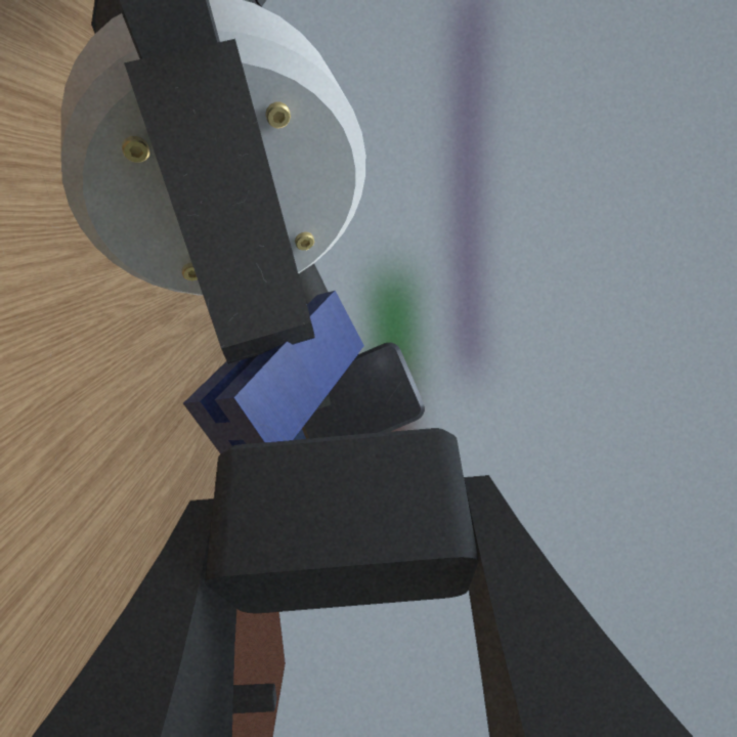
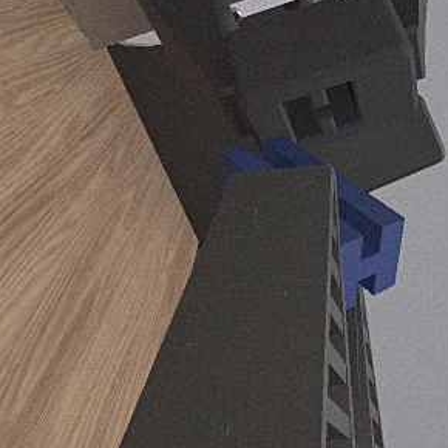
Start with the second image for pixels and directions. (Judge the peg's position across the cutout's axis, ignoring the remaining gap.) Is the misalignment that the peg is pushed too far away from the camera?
Yes

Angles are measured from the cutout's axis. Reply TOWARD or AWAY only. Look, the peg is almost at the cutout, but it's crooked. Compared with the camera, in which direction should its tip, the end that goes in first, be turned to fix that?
TOWARD

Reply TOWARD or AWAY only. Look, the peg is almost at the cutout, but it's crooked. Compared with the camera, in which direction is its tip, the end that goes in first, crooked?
AWAY

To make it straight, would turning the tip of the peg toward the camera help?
Yes

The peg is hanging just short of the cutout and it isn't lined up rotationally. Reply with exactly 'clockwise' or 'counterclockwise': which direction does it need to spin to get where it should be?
counterclockwise

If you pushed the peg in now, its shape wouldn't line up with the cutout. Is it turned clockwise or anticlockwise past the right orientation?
It's turned clockwise past it.

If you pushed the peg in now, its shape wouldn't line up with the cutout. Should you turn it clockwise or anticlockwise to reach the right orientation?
Turn it anticlockwise.

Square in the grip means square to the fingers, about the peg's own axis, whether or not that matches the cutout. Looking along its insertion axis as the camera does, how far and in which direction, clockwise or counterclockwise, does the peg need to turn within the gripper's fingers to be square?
It needs to turn 31° counterclockwise in the fingers.

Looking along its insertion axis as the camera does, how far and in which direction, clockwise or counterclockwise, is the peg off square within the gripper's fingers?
It's 31° clockwise off square in the fingers.

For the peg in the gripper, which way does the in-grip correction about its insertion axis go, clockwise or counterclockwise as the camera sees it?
counterclockwise

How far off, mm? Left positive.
15 mm

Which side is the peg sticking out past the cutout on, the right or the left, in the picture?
left

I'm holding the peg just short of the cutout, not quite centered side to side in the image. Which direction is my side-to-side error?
Leftward.

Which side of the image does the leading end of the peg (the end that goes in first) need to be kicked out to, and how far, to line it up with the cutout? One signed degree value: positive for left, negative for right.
-26°
